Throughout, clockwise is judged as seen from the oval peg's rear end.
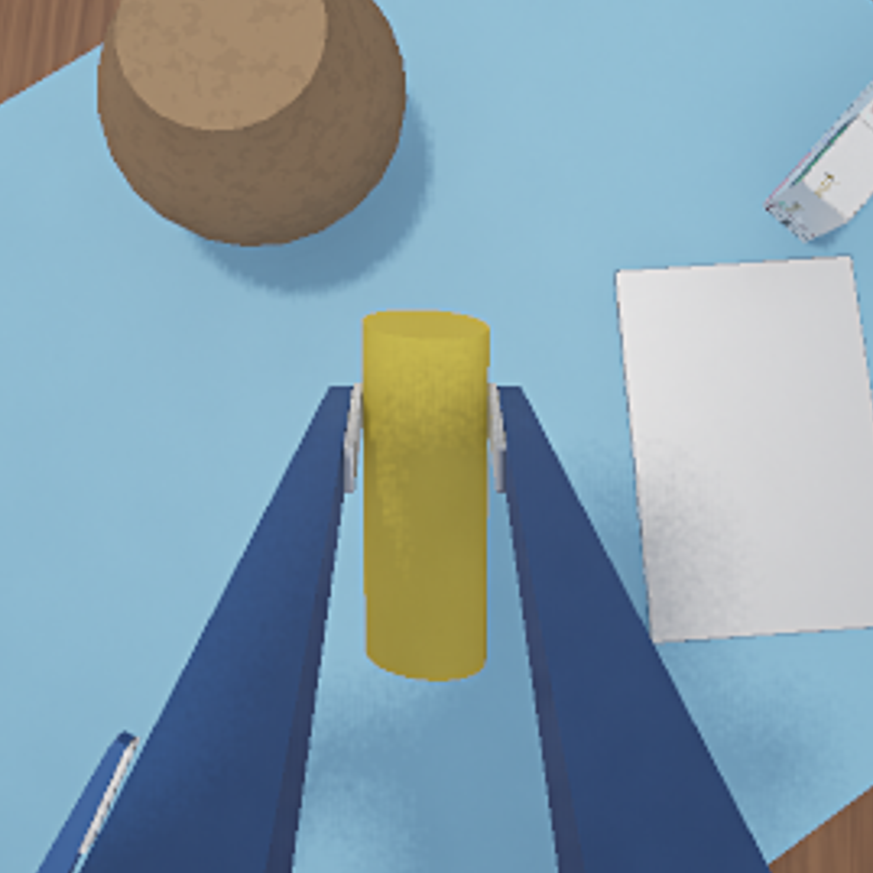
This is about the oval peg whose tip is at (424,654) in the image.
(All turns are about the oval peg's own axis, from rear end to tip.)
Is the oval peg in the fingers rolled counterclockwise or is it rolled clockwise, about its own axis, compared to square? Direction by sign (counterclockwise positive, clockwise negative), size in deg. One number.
-16
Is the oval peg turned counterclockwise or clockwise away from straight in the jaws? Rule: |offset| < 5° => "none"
Clockwise
